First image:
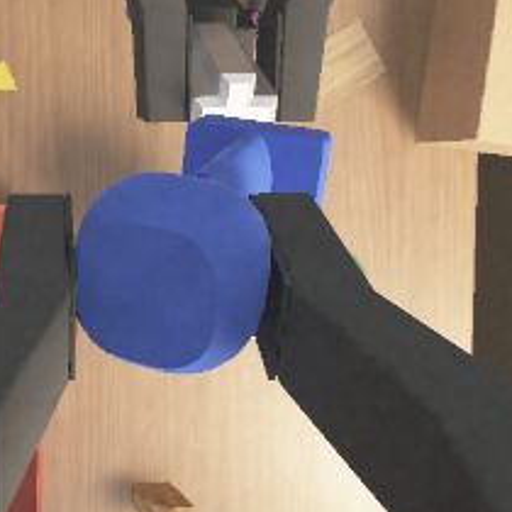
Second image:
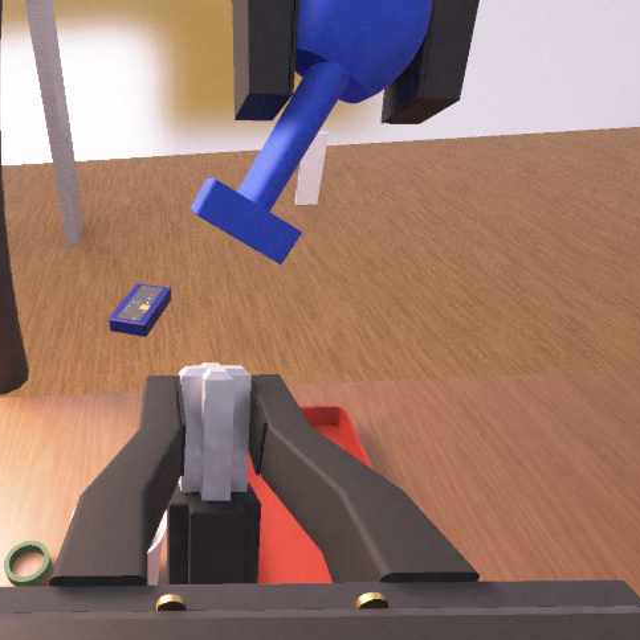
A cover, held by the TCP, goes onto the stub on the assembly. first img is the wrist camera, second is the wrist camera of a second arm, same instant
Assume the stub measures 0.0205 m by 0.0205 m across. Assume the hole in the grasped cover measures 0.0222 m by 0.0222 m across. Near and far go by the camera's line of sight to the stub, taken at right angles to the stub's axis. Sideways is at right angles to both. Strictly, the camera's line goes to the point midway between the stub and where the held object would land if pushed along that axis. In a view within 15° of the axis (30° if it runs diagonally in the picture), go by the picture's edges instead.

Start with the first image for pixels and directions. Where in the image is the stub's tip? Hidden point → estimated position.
[235, 116]

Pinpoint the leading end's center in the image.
[257, 184]

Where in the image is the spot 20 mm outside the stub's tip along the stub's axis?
[254, 153]

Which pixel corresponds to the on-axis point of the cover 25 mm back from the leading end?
[222, 218]

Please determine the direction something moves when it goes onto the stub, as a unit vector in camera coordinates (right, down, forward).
[-0.02, -0.51, 0.86]

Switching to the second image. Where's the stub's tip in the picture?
[214, 366]

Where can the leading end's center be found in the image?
[232, 235]

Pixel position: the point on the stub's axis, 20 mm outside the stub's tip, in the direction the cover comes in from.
[216, 299]

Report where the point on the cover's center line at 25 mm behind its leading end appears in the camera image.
[284, 147]

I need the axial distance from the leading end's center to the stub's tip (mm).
37.9 mm

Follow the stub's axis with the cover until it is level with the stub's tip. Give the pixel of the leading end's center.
[228, 367]

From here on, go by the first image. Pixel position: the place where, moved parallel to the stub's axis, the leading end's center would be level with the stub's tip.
[219, 109]

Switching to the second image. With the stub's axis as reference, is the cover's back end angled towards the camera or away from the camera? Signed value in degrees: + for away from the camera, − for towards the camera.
-7

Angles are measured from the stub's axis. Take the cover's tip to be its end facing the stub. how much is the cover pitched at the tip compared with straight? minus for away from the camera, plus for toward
-7°

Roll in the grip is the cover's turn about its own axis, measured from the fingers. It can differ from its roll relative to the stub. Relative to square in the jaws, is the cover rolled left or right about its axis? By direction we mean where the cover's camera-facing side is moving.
left

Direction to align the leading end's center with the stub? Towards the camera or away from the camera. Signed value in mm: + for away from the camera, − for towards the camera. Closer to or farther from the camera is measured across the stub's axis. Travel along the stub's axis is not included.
1.2

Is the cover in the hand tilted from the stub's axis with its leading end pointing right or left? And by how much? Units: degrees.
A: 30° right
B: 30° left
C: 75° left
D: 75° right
B

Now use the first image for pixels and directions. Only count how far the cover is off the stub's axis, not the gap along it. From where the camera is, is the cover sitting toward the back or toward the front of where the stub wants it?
front
